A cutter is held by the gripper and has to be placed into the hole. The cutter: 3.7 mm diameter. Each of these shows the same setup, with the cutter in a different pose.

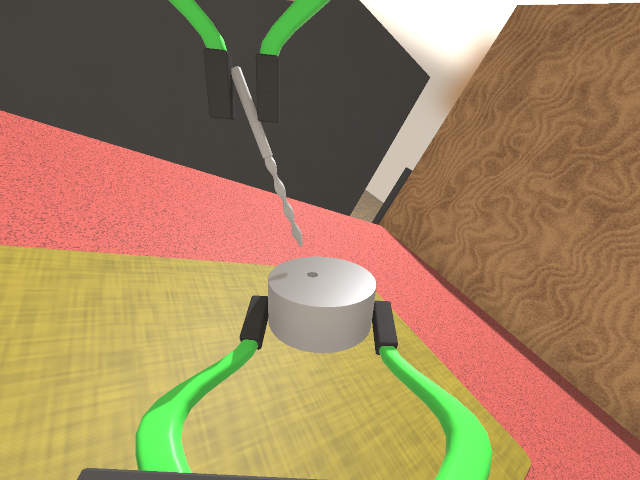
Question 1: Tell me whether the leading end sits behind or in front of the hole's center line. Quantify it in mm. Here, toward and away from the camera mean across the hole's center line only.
Behind, 7 mm
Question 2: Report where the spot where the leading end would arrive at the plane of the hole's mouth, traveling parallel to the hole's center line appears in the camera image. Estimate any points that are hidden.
x=300, y=266

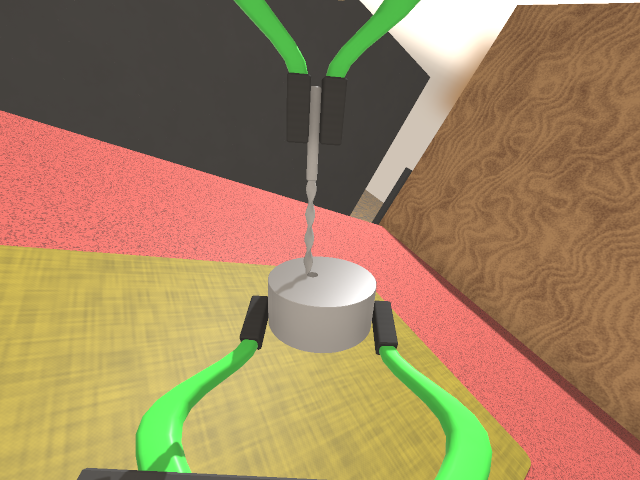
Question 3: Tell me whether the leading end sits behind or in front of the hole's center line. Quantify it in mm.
0 mm
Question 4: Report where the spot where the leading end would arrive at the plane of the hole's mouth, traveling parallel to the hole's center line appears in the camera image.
x=307, y=274

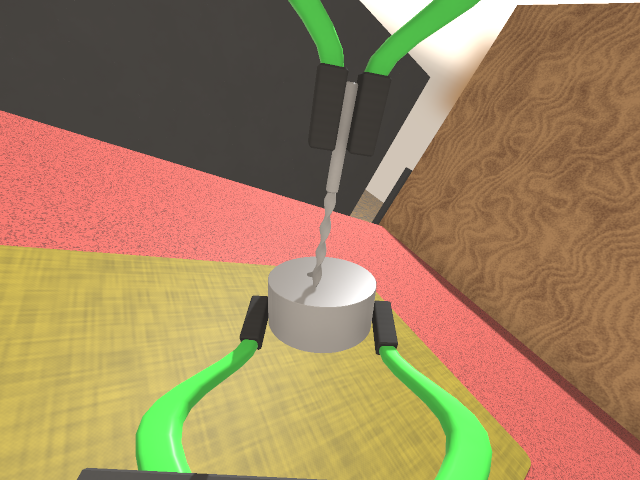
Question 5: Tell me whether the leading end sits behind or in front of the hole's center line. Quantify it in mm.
In front, 9 mm
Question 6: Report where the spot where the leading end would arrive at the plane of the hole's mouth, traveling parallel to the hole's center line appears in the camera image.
x=314, y=285
